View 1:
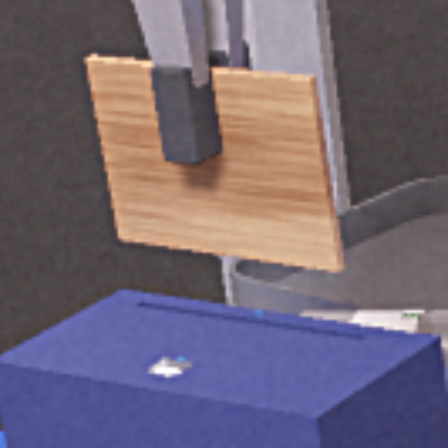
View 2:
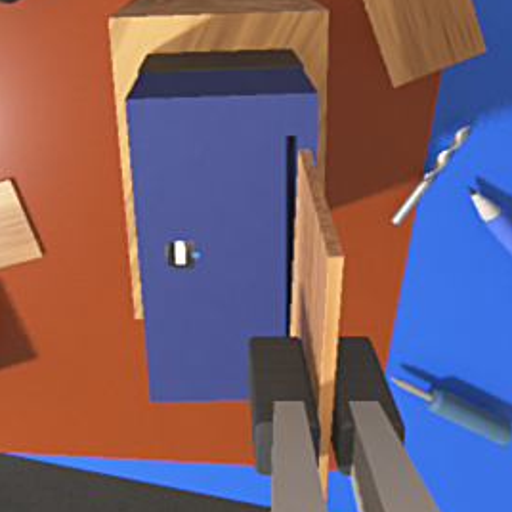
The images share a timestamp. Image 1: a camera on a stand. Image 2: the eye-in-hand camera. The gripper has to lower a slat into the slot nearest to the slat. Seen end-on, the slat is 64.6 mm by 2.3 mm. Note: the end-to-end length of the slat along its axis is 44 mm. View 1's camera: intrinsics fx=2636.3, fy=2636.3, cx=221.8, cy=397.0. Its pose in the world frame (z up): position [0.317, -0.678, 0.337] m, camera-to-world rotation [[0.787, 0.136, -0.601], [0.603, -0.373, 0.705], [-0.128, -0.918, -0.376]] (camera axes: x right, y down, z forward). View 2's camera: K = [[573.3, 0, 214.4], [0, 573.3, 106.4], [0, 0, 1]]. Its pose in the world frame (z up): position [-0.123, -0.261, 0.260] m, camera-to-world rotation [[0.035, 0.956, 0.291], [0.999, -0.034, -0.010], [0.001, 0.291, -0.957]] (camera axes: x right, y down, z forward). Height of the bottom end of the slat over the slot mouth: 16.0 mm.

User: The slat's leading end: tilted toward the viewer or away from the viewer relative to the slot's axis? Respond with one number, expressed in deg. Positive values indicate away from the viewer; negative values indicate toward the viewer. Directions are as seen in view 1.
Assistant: 2
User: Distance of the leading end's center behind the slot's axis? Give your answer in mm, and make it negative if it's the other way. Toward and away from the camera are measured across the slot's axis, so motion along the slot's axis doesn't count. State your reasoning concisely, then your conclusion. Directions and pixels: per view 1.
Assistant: View 1: leading end at [228, 254], slot at [248, 320]
View 2: leading end at [297, 276], slot at [290, 251]
Let g be the gap along the axis, d the offset away from view 1's camera, and s the offset to the right in view 1
s ≈ -2.4 mm
In view 1 it looks 15.5 mm out along the axis: 0.94 g + 0.35 d = 15.5
In view 2 it looks 0.2 mm across the axis (right is positive): 0.89 d + 0.46 s = 0.2
Solving: g = 15.9 mm, d = 1.5 mm
Answer: 1.5
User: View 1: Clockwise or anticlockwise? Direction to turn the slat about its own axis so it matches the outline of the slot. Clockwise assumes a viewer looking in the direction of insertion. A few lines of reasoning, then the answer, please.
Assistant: Across its leading end, its midline runs from [124, 238] to [340, 270]
Matched to the slot, that would run from [121, 240] to [343, 268]
So it's rolled about 2° clockwise
Answer: anticlockwise
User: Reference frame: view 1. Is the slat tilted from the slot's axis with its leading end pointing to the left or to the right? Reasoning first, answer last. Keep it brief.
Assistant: Leading end at [228, 254]
20 mm back along its center line: [214, 171]
If it were straight, that would be at [217, 170]
The difference has a component of 2.7 px to the left
At about 4.48 px/mm, that's 2.7 / 4.48 = 0.6 mm
Its back end leans asin(0.6 / 20) = 2° that way, so its leading end points to the right
Answer: right
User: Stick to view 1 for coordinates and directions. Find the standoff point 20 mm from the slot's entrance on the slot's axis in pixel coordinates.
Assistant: [237, 237]
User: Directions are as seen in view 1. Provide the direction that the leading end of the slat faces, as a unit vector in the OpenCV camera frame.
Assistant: [0.16, 0.90, 0.40]
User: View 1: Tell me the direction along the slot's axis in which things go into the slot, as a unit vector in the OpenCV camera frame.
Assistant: [0.13, 0.92, 0.38]
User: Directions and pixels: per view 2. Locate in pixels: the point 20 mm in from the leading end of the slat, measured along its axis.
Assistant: [307, 333]
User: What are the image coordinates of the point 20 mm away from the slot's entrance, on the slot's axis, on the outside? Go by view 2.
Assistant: [301, 297]
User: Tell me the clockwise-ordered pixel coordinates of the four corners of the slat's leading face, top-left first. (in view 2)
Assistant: [298, 150], [309, 150], [297, 386], [287, 386]
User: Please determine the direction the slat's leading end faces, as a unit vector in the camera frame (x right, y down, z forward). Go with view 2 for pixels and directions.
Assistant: [0.04, -0.29, 0.96]
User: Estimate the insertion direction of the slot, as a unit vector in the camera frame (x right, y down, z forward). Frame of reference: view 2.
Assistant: [0.00, -0.29, 0.96]
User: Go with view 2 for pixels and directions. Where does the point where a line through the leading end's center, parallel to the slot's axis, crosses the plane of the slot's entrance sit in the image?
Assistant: [289, 241]
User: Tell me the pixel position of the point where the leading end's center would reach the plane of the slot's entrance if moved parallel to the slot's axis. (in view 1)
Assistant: [237, 319]
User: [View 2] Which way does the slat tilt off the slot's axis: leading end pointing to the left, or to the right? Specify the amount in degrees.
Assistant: 2° right
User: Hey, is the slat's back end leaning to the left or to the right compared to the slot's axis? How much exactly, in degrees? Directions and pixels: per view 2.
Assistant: 2° left
